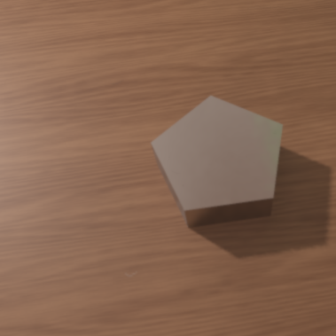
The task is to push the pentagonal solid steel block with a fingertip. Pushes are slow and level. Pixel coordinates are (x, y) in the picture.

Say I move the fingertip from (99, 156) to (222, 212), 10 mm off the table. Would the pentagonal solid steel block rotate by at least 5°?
Yes.
